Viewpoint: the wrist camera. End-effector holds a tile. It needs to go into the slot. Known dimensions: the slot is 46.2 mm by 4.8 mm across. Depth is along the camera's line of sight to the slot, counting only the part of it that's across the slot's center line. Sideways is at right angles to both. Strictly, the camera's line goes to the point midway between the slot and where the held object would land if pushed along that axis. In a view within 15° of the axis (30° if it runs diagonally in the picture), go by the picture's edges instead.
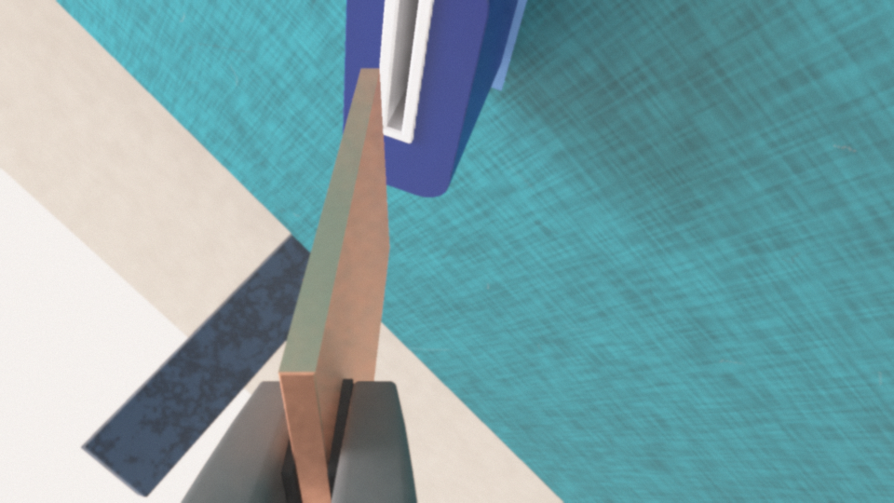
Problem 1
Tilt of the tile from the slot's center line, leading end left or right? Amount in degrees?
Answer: Left, 8°

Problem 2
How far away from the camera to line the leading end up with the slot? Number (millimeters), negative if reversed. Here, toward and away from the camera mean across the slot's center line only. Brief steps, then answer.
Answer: Leading end at x=376, y=164, slot at x=400, y=70
Gap along the axis ≈ 33.3 mm
Pushed straight in, it lands at x=424, y=70
Its miss has a component of 11.1 px toward the camera
Scale that way ≈ 2.83 px/mm
Offset = 11.1 / 2.83 = 3.9 mm
So: 3.9

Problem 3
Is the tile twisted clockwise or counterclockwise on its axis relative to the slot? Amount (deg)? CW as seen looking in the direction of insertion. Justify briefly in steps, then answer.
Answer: Across its leading end, its midline runs from x=367, y=164 to x=385, y=164
Matched to the slot, that would run from x=367, y=163 to x=385, y=166
So it's rolled about 12° counterclockwise
So: Counterclockwise, 12°

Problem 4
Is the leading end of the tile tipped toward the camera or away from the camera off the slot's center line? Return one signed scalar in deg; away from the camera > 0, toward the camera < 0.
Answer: 26

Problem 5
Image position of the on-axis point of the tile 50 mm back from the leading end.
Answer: x=352, y=302

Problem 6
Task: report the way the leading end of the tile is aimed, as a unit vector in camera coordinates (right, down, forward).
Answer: [0.00, -0.57, 0.82]
